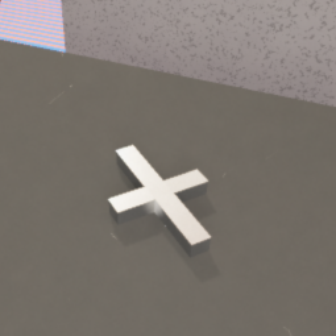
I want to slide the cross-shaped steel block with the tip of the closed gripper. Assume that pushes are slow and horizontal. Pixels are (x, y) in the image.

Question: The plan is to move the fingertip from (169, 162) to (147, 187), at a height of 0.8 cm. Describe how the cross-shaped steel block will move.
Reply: It slides, and turns counterclockwise by about 20° (seen from above).
